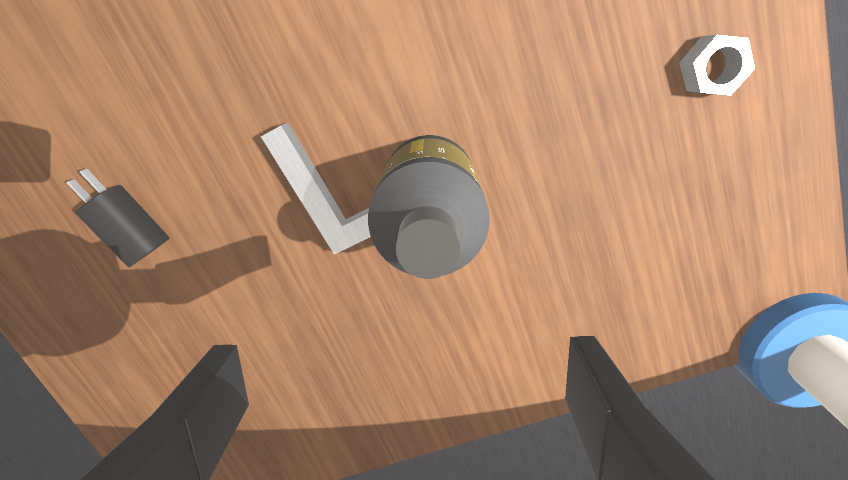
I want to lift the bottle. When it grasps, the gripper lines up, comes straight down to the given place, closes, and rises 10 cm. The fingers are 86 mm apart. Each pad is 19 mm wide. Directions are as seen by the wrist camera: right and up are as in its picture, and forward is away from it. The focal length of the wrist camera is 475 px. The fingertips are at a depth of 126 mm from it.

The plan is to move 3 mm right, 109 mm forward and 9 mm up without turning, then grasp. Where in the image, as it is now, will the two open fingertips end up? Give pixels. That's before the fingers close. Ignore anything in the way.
(333, 294) and (507, 290)

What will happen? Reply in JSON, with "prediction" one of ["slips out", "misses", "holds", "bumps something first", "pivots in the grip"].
{"prediction": "misses"}

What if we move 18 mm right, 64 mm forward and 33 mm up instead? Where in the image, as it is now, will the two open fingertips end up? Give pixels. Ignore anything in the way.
(347, 247) and (562, 240)

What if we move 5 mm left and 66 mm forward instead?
(292, 329) and (505, 323)

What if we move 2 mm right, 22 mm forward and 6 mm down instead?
(277, 373) and (553, 367)

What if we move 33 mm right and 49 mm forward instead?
(383, 337) and (618, 332)
